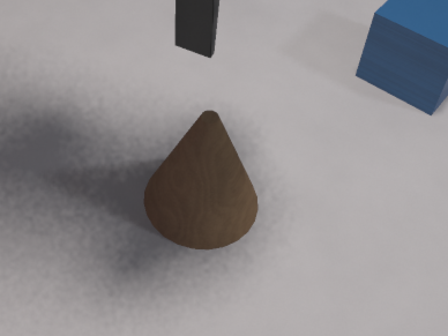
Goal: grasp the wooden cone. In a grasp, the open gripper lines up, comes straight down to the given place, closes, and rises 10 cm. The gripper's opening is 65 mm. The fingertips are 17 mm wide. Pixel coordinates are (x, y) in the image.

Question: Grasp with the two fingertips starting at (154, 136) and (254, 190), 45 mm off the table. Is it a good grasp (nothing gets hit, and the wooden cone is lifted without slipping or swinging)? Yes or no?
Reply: Yes
